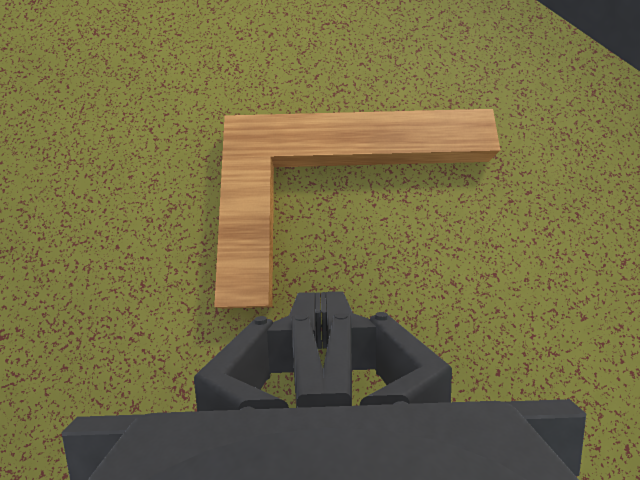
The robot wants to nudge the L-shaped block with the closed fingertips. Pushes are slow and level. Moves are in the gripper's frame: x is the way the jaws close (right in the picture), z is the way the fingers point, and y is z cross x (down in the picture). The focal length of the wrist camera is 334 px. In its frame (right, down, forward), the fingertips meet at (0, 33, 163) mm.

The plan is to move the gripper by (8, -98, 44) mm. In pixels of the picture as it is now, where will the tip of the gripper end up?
(327, 115)

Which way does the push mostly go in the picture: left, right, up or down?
up

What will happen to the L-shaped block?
It slides along with almost no turn.

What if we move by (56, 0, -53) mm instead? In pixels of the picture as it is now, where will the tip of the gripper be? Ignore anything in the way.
(490, 362)

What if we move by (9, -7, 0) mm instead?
(338, 294)

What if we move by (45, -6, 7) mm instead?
(408, 289)
